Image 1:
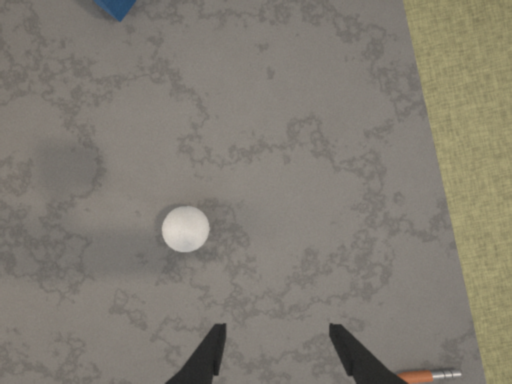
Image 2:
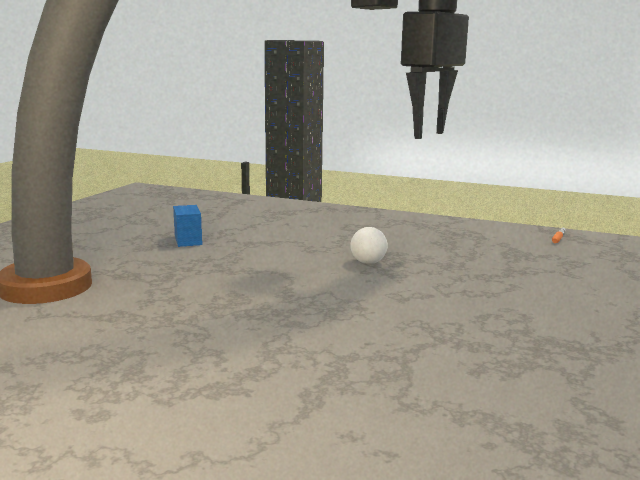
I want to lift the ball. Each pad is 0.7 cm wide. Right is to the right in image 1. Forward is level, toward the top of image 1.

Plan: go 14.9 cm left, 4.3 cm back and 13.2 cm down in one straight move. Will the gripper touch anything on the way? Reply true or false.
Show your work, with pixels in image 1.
Path of the gripper's tip: (277, 329) to (117, 301)
Height above the table: 14.3 cm to 1.1 cm
Nothing is in the way.
Answer: false
